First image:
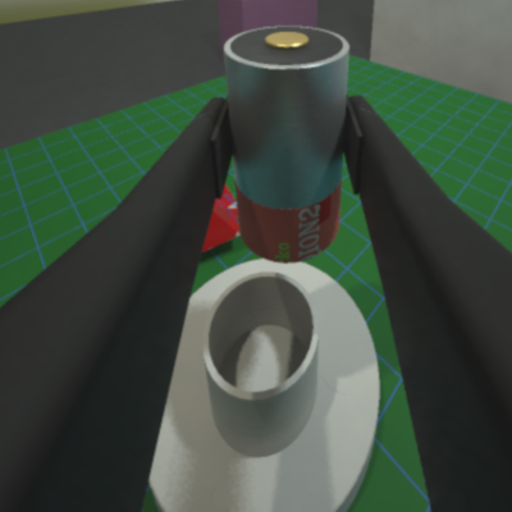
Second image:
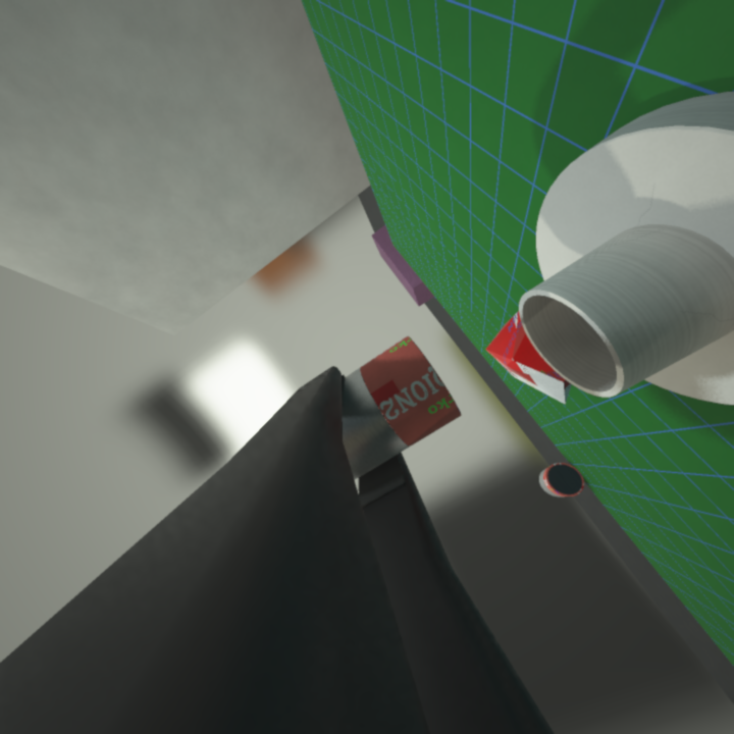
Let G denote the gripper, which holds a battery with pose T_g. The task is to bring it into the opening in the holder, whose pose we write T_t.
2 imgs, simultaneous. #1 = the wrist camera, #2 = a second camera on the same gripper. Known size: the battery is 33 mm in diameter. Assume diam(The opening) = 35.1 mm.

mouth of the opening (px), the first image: (261, 325)
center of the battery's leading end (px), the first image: (289, 217)
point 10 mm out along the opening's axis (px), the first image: (260, 305)
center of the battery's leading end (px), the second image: (433, 374)
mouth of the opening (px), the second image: (562, 343)
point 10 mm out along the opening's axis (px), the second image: (532, 361)
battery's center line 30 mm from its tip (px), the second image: (363, 419)
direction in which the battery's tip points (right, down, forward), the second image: [0.83, -0.55, -0.12]
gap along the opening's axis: 37.7 mm
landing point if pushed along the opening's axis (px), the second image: (532, 313)
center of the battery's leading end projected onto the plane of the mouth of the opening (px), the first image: (290, 297)
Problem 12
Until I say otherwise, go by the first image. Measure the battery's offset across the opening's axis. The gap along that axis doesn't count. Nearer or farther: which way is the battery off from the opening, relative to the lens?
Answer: Farther
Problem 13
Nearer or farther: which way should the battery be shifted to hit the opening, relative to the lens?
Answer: Nearer
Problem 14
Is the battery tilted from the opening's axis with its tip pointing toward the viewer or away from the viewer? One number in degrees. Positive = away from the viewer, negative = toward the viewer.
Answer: +1
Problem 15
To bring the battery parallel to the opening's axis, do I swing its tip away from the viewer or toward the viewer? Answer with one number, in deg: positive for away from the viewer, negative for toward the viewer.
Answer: -1
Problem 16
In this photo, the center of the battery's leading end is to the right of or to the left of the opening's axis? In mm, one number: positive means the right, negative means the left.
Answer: +10.4
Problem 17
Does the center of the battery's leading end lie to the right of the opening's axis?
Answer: yes
